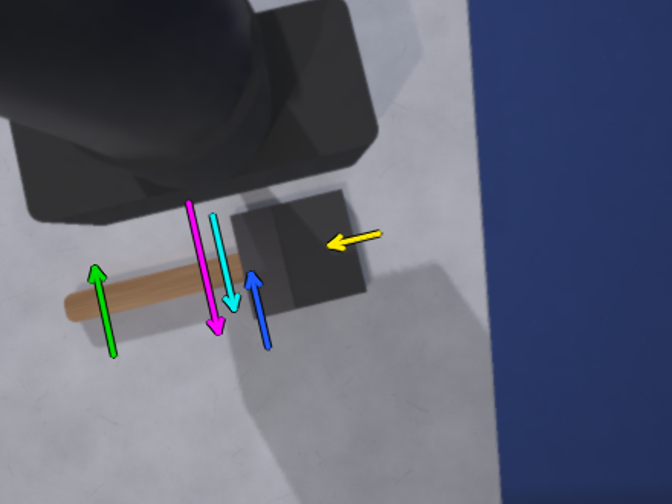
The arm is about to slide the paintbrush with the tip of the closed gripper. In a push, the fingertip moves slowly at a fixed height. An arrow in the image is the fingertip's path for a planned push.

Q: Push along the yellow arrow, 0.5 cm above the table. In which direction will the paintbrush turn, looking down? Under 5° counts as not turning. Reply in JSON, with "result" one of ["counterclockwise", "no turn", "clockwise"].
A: {"result": "no turn"}

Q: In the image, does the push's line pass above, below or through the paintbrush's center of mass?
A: Through it

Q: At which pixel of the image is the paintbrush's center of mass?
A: [249, 264]

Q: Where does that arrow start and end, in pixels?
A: From [379, 233] to [329, 245]
